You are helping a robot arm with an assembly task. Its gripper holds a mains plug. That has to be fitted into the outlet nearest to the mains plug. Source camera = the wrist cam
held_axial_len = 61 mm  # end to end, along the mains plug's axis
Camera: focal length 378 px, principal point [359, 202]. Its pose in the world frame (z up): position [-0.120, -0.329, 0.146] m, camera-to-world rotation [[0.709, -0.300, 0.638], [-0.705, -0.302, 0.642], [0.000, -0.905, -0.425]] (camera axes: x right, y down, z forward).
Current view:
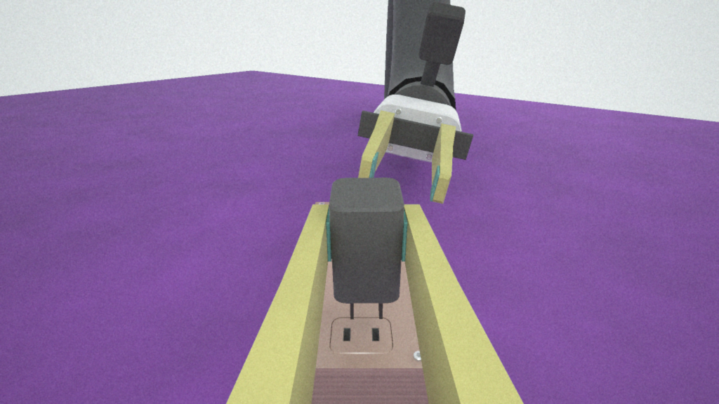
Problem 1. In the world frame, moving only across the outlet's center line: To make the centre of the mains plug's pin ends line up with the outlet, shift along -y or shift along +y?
-y
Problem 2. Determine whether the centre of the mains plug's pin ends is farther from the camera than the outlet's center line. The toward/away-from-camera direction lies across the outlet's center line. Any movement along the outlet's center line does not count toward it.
Yes
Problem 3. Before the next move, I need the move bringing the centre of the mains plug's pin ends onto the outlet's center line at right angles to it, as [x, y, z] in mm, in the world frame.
[-5.0, -1.8, 0.0]
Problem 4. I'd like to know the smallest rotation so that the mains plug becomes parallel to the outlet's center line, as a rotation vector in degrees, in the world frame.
[-1, 2, 0]
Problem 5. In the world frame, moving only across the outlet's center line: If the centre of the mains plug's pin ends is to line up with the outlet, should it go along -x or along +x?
-x
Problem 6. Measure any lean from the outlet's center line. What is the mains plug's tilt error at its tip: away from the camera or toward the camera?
The tip is off by 2° away from the camera.
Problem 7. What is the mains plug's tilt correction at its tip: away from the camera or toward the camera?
The tip needs 2° toward the camera.
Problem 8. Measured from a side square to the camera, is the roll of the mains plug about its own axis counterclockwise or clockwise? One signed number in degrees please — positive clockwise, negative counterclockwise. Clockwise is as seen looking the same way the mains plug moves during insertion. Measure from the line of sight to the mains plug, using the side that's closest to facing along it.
-1
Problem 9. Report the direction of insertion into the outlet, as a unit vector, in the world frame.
[0.00, 0.00, -1.00]
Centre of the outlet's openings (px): [361, 334]
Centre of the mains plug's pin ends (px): [366, 314]
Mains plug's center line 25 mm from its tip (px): [366, 269]
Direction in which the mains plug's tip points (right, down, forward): [0.01, 0.89, 0.46]
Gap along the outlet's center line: 6.9 mm
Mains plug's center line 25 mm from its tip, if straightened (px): [366, 268]
